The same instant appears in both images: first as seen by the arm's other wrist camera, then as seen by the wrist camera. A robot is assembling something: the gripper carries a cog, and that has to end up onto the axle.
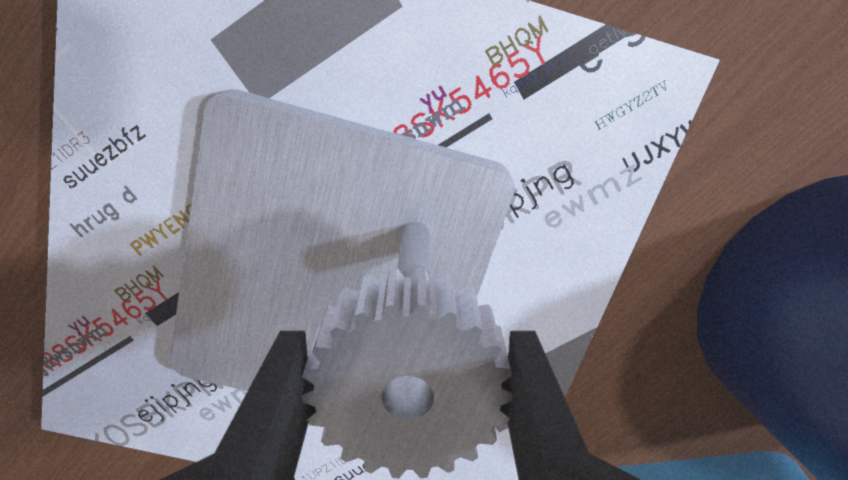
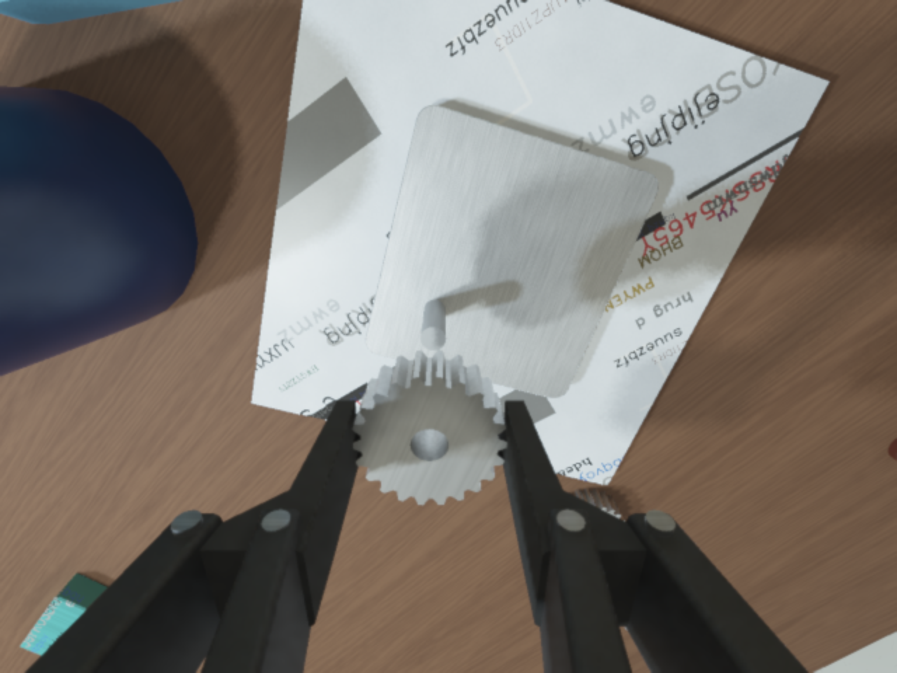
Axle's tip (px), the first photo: [413, 279]
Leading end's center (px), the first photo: [409, 352]
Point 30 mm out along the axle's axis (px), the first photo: [411, 336]
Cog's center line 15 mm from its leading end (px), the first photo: [407, 397]
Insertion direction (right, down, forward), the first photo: [0.00, -0.39, 0.92]
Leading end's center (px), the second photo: [430, 412]
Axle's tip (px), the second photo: [433, 339]
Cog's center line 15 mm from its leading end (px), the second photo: [429, 444]
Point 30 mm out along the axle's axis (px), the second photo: [431, 377]
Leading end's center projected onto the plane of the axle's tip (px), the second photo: [433, 349]
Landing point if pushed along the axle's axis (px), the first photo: [413, 265]

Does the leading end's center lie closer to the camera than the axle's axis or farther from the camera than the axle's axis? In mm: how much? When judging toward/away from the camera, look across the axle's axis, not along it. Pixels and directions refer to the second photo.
Farther, 4.4 mm

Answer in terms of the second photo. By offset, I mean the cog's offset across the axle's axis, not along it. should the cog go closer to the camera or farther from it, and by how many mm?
closer to the camera, 4.4 mm
